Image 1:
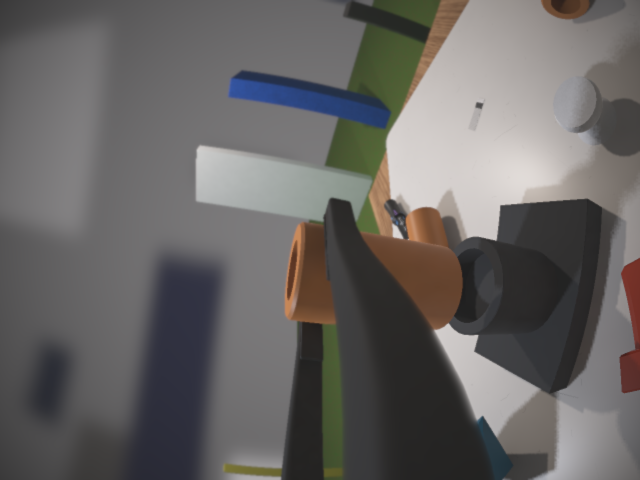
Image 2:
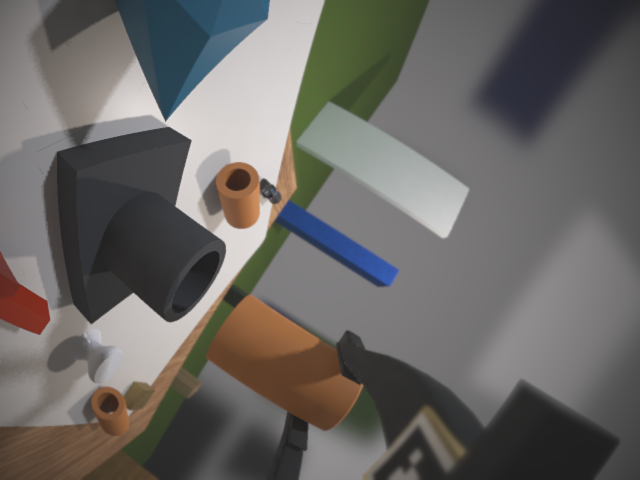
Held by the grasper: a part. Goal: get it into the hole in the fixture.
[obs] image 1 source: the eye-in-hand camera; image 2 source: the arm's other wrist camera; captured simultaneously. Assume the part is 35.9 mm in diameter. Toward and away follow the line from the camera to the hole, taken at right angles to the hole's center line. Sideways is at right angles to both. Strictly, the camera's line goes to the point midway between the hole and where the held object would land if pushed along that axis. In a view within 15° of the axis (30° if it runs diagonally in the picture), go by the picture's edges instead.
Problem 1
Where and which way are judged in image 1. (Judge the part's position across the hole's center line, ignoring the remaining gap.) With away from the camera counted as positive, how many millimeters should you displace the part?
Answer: 10.7 mm
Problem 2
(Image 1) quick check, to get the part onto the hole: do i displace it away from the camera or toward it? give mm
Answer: away from the camera, 10.7 mm
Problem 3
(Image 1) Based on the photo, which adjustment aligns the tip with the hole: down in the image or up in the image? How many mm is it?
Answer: 2.7 mm up
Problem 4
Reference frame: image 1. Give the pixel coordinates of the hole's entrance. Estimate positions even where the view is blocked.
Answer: (468, 285)
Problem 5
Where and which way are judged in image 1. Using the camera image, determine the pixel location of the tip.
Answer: (435, 287)
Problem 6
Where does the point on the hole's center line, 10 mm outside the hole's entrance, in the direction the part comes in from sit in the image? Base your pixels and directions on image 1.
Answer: (453, 283)
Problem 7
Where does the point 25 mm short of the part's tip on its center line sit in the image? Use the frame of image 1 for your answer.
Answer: (383, 282)
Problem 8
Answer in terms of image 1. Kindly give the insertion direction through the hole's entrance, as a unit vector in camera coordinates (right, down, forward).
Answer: [0.97, 0.15, 0.19]
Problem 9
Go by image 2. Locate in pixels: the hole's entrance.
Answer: (196, 282)
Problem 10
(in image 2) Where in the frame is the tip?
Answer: (229, 327)
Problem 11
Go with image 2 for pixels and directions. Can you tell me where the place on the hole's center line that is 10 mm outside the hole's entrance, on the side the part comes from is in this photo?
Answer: (212, 294)
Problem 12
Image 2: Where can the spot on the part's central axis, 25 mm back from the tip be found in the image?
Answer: (276, 358)
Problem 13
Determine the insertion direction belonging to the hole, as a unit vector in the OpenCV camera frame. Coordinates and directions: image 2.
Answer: [-0.84, -0.54, 0.06]
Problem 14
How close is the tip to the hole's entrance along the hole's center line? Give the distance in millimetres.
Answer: 27.3 mm
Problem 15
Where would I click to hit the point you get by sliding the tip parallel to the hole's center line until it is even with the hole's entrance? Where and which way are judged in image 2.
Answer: (183, 292)
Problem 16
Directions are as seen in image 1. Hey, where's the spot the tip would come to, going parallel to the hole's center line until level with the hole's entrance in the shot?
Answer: (481, 292)
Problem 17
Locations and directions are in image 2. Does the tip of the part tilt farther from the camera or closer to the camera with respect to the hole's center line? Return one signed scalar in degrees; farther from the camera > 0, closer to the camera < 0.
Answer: 0
